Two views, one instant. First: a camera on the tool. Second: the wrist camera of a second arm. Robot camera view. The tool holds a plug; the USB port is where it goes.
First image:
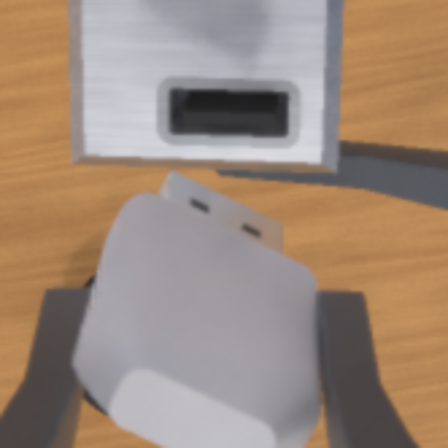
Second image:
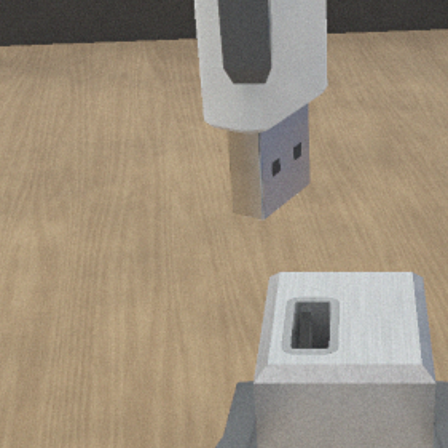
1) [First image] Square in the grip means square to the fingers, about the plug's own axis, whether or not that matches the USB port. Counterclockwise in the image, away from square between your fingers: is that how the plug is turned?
No
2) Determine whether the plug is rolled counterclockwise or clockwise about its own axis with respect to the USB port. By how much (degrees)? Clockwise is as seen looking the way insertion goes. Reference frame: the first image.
26° clockwise
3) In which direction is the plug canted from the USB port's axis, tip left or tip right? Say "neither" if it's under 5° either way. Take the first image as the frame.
neither
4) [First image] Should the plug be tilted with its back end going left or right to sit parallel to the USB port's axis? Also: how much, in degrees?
2° left
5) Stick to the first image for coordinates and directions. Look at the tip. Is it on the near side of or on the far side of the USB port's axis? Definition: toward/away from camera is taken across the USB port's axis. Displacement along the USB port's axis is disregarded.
Far side
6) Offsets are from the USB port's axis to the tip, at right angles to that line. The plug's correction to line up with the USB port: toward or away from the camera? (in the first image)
Toward
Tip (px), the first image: (217, 216)
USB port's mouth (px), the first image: (228, 112)
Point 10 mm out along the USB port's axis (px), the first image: (221, 144)
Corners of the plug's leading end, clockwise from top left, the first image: (170, 168), (284, 223), (263, 262), (150, 208)
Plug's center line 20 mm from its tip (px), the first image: (207, 302)
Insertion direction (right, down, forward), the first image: [0.07, -0.35, 0.93]
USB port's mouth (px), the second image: (311, 324)
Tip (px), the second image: (272, 199)
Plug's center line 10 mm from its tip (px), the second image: (269, 122)
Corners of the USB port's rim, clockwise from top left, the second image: (294, 301), (331, 301), (329, 349), (290, 349)
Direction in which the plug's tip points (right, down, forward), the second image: [0.00, 0.84, 0.54]
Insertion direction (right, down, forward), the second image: [0.00, 0.85, 0.52]
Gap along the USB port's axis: 18.1 mm
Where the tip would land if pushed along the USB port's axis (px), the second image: (278, 325)
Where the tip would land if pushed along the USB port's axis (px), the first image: (229, 153)
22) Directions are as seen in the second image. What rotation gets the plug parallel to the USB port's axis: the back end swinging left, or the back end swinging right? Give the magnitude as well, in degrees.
0°
